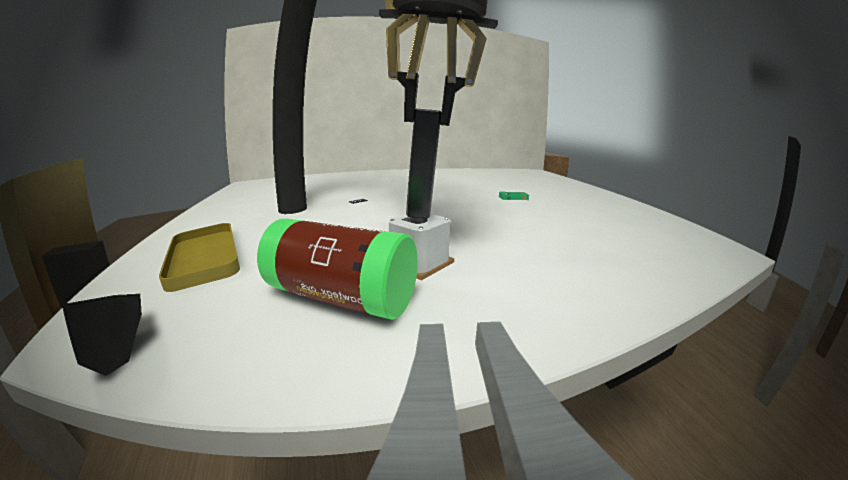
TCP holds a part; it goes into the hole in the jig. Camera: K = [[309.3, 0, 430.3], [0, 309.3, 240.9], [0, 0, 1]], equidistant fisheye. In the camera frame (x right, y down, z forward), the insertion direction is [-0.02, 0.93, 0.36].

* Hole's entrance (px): (414, 220)
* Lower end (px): (417, 215)
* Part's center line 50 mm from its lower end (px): (422, 164)
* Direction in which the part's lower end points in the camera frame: [-0.10, 0.90, 0.42]
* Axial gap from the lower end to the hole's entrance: 4.0 mm
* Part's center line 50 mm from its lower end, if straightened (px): (418, 163)
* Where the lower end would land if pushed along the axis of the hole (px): (417, 219)
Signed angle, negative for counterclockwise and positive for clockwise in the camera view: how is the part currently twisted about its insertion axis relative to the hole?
-38°
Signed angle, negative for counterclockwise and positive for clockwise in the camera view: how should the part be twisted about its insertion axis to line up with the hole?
38°
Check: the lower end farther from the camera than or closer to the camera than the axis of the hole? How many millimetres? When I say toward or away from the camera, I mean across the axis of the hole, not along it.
Hard to tell from this view: somewhere between 10.0 mm closer and 4.0 mm farther. A closer look or another angle would help.
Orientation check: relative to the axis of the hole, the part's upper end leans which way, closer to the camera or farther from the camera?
Closer
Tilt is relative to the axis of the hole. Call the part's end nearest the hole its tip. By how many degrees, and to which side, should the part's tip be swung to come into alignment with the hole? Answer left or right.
5 degrees, right
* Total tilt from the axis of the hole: 6°
